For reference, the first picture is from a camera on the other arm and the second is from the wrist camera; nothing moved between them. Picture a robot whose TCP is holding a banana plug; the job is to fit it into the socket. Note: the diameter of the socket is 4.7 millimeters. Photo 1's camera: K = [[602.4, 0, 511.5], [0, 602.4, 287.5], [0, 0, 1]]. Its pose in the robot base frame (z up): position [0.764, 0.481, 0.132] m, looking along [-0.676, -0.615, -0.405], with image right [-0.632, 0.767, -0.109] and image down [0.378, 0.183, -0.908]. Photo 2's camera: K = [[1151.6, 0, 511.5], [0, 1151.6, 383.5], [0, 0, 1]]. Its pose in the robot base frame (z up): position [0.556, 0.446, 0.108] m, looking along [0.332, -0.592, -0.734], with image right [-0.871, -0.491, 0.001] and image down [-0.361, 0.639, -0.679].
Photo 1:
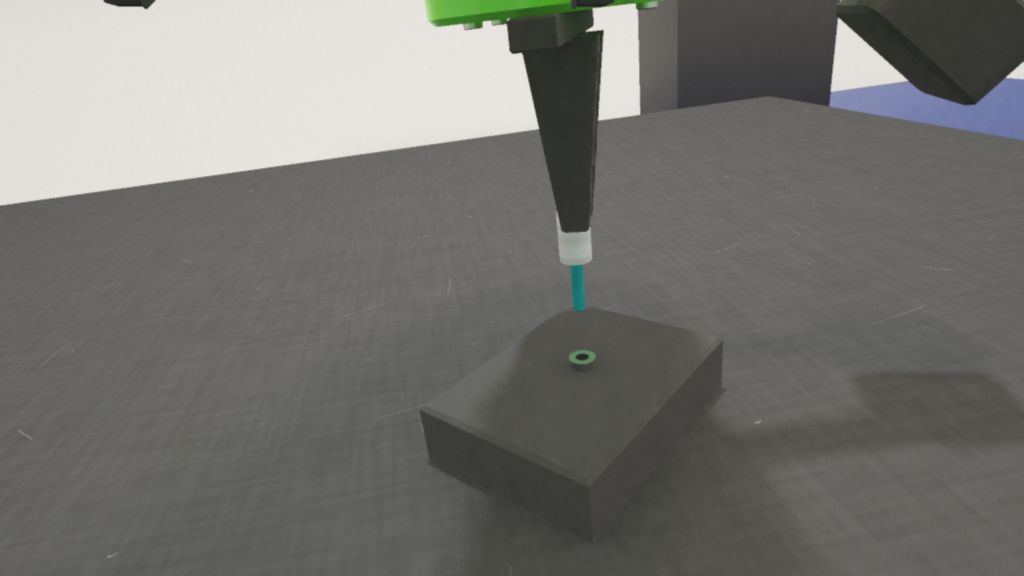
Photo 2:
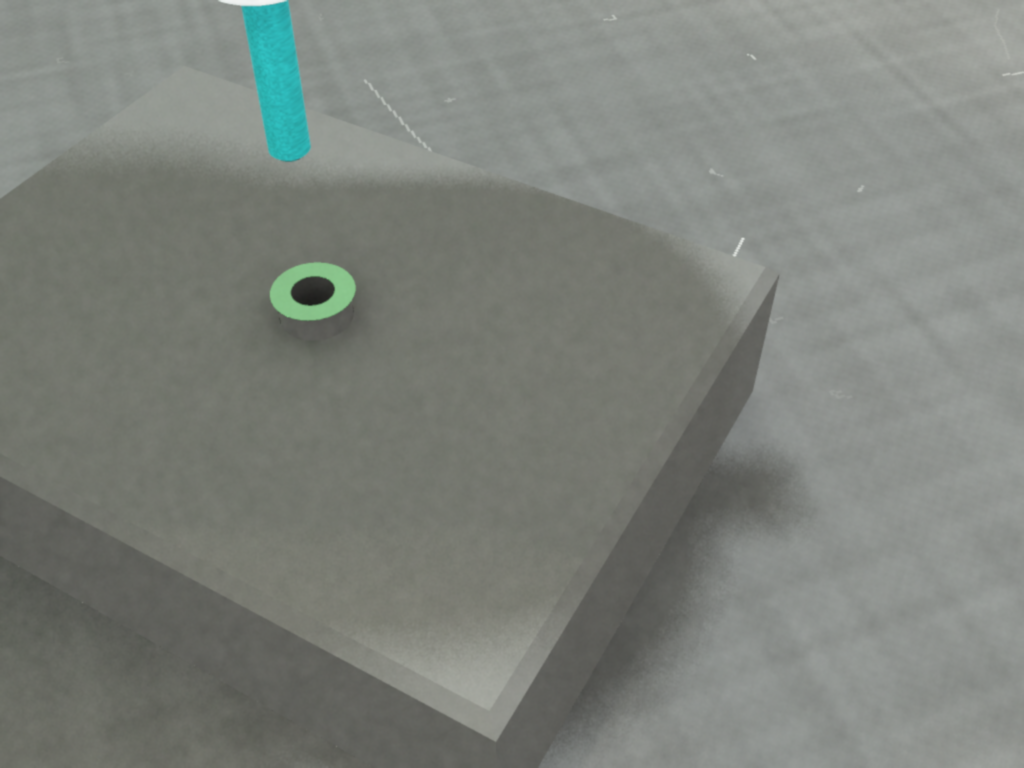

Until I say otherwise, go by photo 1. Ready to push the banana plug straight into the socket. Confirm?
Yes. It's lined up and straight, so push it straight in.
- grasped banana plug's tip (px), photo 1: (579, 309)
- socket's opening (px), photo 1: (582, 357)
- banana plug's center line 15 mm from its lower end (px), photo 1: (576, 267)
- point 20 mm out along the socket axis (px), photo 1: (578, 304)
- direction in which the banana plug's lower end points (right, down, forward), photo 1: [0.11, 0.91, 0.41]
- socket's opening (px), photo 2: (312, 291)
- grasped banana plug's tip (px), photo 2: (290, 153)
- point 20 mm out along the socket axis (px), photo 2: (286, 133)
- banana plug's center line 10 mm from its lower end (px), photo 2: (274, 59)
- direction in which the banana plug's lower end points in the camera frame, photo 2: [0.00, 0.68, 0.73]
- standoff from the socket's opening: 17.9 mm
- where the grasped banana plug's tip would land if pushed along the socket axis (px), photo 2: (314, 292)
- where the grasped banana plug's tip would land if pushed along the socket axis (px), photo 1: (582, 356)
